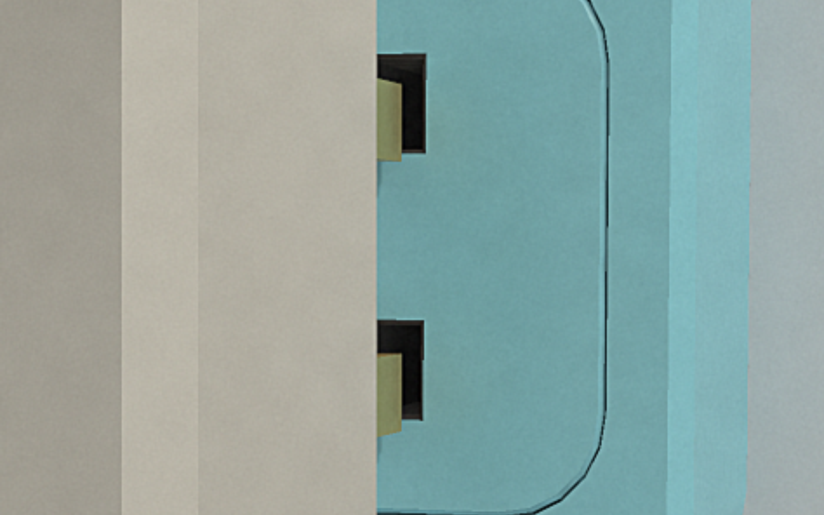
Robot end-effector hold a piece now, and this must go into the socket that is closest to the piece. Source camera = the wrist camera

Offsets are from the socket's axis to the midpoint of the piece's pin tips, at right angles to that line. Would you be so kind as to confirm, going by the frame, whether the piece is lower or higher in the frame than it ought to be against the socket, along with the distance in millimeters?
Lower, 2 mm
